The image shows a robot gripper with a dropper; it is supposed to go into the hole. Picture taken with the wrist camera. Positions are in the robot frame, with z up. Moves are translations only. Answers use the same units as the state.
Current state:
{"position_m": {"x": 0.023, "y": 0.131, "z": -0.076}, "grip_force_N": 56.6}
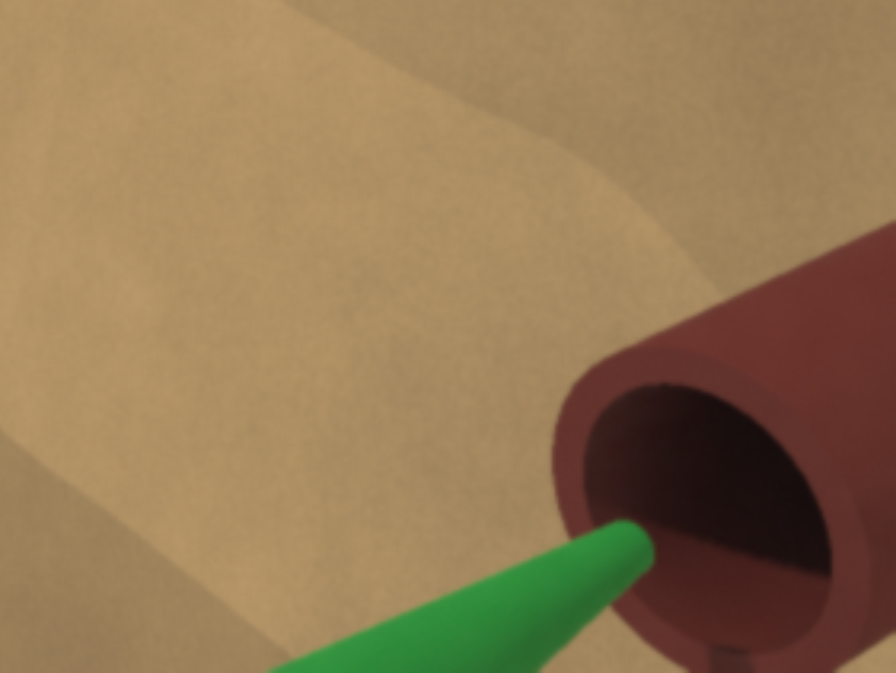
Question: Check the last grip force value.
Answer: 56.6 N
